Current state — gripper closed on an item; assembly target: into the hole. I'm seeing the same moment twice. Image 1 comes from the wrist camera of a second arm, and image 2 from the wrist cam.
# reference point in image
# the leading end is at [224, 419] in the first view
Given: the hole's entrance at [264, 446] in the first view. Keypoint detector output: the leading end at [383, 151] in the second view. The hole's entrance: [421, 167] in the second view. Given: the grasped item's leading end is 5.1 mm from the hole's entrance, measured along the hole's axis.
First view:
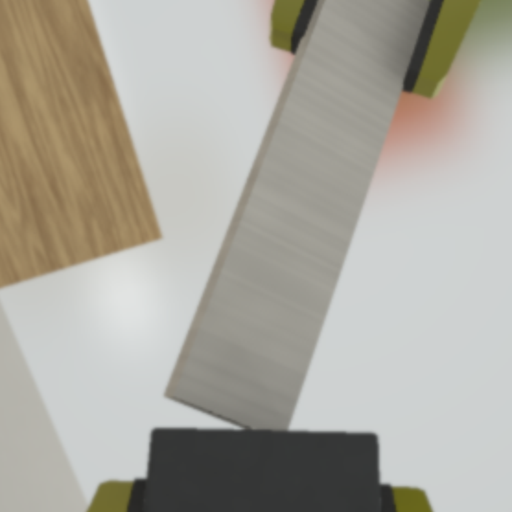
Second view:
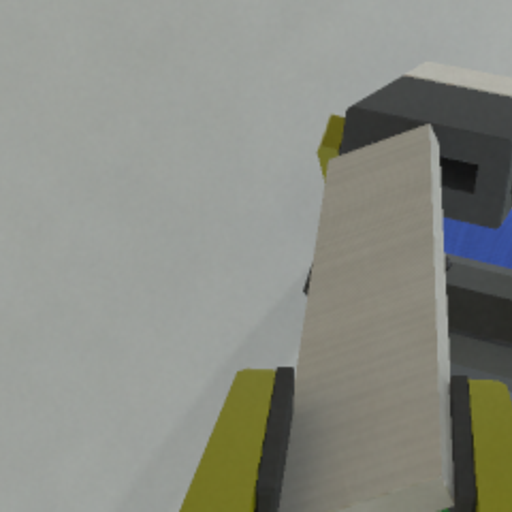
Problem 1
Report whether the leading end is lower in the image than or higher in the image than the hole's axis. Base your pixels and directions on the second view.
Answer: higher
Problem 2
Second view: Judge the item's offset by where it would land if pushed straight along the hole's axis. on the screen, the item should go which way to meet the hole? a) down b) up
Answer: a
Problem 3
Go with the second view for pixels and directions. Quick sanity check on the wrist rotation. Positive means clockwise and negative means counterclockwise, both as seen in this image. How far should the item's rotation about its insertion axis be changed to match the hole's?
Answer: 28°
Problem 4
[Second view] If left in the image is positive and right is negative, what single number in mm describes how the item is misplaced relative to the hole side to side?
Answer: +6.0 mm
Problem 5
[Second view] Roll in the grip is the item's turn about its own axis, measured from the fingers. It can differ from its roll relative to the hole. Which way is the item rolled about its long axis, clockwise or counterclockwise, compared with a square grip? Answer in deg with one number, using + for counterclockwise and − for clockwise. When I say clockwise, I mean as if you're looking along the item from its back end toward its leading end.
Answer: 26
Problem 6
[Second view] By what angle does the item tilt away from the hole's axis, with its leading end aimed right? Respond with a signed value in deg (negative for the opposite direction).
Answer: -16
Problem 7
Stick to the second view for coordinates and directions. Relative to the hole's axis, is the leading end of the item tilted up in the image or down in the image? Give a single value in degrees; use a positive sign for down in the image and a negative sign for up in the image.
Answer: -14
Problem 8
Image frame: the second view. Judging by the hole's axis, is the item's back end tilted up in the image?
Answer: no
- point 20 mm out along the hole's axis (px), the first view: [268, 326]
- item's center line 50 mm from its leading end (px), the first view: [322, 147]
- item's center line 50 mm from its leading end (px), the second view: [374, 313]
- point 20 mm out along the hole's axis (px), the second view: [390, 196]
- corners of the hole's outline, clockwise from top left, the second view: [371, 142], [477, 165], [473, 193], [367, 169]
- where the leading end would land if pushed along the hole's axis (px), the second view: [391, 145]
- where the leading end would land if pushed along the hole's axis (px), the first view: [222, 451]
